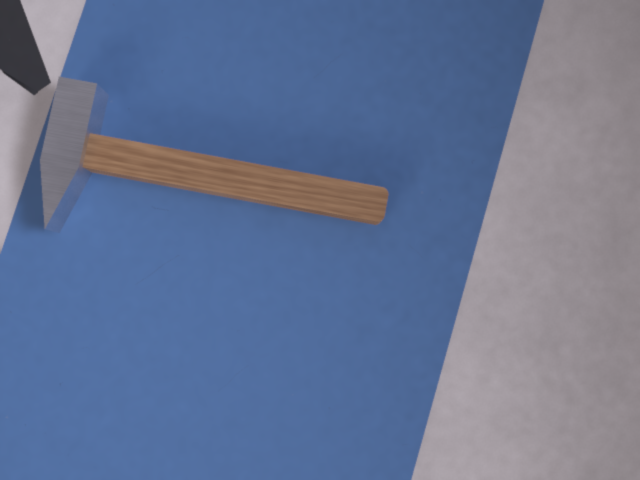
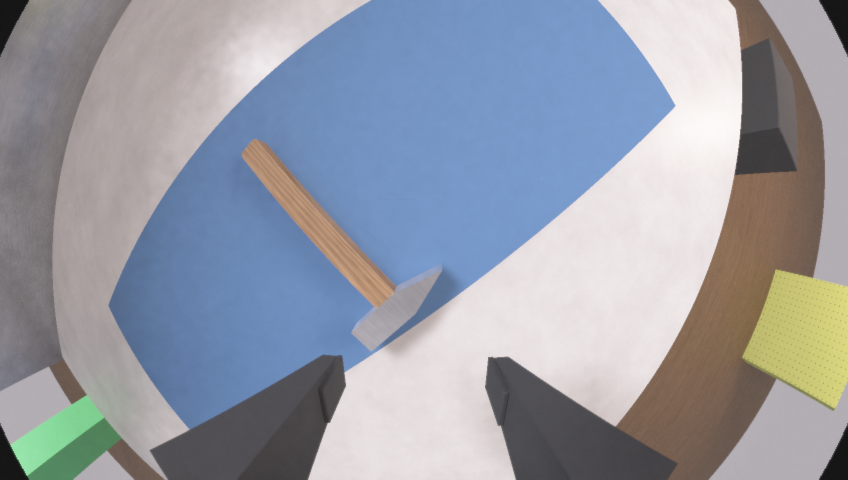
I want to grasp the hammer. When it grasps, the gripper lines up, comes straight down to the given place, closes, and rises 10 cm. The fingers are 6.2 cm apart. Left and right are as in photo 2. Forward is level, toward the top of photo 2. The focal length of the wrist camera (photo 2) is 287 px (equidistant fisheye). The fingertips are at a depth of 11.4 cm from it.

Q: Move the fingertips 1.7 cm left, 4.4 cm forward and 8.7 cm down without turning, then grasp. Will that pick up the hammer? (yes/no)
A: no
